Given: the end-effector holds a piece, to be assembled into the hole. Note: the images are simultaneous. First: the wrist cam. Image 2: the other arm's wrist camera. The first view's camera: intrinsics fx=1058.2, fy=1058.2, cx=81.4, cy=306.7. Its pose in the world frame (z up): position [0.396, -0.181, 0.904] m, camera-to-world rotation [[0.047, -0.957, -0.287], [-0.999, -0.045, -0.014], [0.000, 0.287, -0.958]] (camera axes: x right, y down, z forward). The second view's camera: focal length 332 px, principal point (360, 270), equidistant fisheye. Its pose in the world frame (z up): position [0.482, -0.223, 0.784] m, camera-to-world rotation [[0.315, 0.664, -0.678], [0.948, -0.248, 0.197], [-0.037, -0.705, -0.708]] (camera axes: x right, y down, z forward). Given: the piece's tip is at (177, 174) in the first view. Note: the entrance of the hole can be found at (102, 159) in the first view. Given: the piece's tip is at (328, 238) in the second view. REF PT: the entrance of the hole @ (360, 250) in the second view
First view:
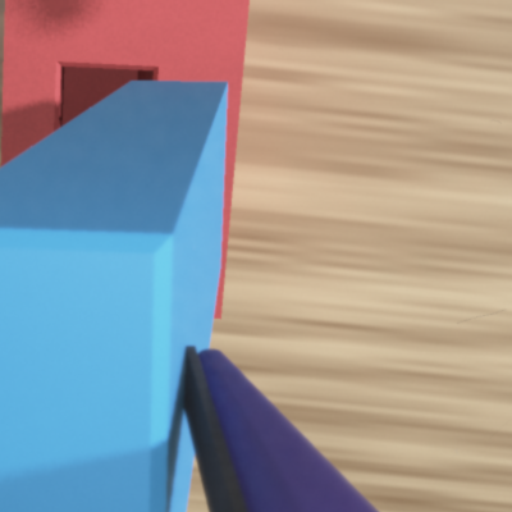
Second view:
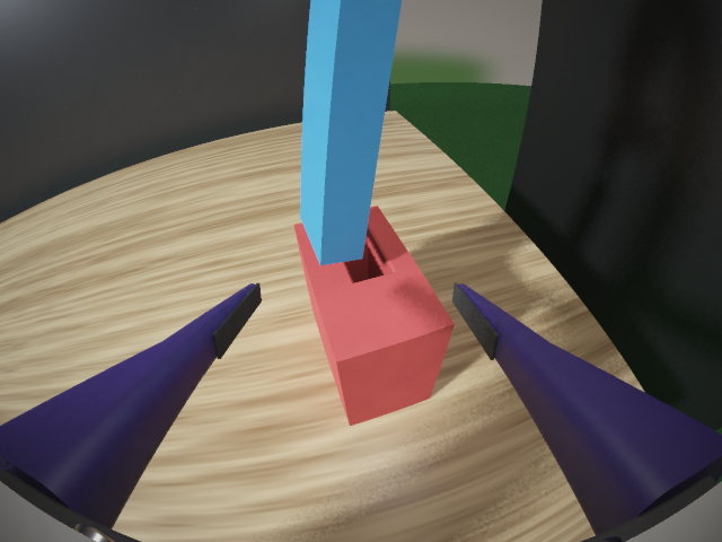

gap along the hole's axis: 12.2 mm
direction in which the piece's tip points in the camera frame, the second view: [-0.11, 0.74, 0.67]
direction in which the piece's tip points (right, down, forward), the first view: [0.16, -0.28, 0.95]

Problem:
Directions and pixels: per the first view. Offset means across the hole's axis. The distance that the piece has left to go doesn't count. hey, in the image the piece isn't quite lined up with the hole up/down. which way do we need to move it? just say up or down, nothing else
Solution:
up

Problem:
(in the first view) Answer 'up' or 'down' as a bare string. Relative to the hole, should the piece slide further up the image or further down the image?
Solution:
up
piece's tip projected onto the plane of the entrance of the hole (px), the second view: (331, 257)

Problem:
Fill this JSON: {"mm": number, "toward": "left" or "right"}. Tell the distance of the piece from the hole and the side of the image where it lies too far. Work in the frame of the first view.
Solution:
{"mm": 15.4, "toward": "right"}

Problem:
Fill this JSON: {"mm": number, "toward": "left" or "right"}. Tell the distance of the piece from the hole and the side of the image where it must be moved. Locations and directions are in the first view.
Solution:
{"mm": 15.4, "toward": "left"}
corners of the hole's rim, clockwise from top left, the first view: (60, 66), (153, 70), (142, 247), (53, 243)
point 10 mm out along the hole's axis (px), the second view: (360, 235)
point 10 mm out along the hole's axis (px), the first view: (103, 166)
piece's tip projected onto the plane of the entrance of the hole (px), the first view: (172, 164)
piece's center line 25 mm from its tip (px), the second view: (332, 192)

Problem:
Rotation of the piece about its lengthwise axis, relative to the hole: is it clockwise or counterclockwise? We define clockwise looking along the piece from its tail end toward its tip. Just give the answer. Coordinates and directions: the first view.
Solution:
counterclockwise

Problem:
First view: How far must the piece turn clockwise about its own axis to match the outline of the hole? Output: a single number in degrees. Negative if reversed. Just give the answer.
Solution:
+3

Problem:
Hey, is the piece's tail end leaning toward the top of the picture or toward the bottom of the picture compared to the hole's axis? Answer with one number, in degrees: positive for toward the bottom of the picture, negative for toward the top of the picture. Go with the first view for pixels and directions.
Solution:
0

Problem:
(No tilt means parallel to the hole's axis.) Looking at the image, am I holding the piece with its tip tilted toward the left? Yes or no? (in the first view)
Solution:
No
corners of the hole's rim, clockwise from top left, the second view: (332, 232), (366, 224), (393, 271), (353, 281)
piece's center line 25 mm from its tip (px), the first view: (167, 195)

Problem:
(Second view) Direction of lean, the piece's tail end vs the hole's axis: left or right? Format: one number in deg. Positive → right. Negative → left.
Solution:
+9

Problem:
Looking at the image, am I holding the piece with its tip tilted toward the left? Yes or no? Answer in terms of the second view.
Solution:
Yes
